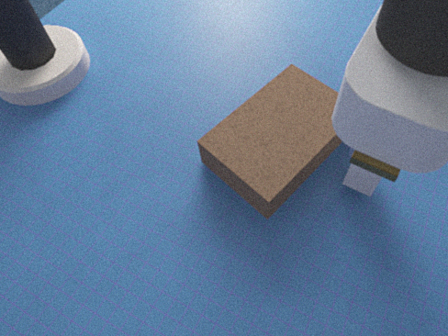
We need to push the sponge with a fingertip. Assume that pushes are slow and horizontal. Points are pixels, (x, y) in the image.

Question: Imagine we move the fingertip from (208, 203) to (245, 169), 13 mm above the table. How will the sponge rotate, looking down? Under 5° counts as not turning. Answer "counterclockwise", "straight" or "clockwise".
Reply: straight
